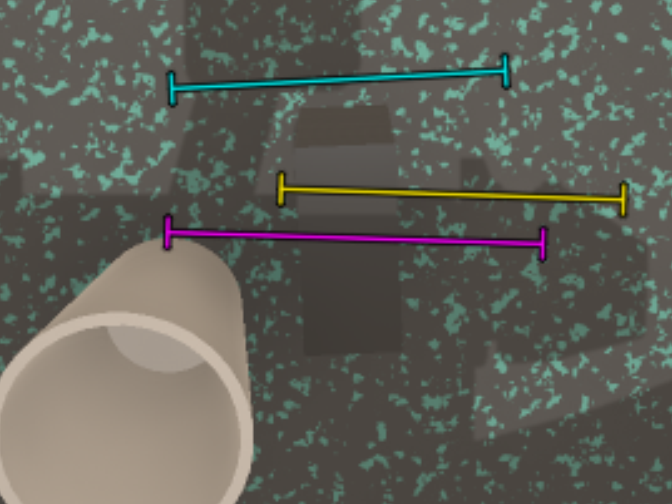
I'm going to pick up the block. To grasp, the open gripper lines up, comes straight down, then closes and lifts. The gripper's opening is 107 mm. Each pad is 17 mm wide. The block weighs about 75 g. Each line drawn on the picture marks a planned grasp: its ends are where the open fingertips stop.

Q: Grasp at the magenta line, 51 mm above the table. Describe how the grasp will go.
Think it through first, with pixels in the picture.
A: Open fingertips: (167, 232) and (542, 243)
Way in: clear.
Between the pads: nothing. They close 5 mm short of it.
Answer: The fingers miss it, and close on air.
